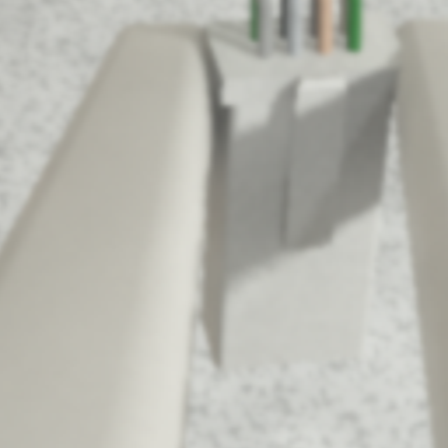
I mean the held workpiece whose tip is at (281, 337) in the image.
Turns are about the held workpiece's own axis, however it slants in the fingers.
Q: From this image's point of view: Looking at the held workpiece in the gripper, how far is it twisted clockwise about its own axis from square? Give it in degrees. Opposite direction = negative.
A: -13
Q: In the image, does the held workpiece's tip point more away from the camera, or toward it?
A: away
